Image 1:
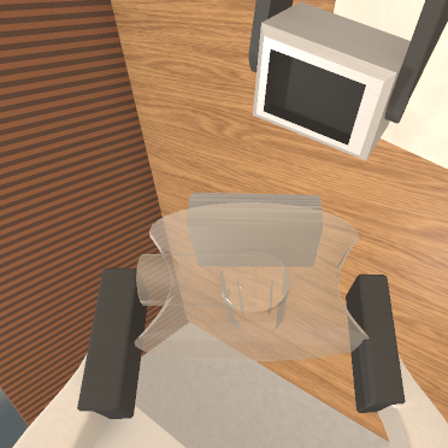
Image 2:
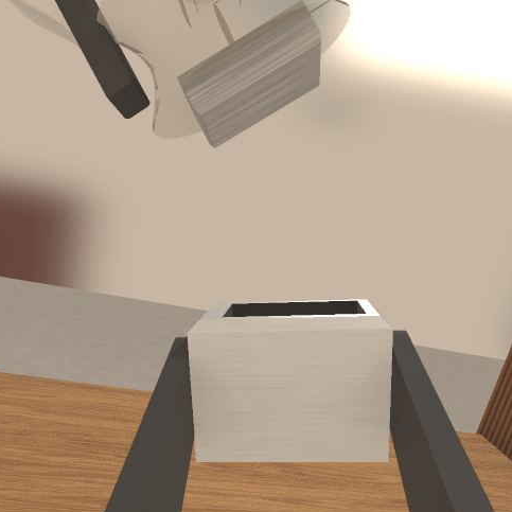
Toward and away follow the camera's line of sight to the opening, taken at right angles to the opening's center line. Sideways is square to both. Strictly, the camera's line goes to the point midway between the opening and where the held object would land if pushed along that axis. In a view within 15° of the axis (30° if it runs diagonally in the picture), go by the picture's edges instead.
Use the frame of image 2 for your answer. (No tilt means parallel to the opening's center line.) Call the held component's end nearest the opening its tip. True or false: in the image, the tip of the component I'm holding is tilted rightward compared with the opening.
True
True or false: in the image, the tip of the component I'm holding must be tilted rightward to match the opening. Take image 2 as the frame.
False
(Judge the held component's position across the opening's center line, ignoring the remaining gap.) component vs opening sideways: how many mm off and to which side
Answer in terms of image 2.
5.8 mm, left
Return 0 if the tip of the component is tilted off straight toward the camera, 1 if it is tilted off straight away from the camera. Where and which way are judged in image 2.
0
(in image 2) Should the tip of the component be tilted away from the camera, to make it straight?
Yes
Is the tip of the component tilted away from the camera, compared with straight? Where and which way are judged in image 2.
No
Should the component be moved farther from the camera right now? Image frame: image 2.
No
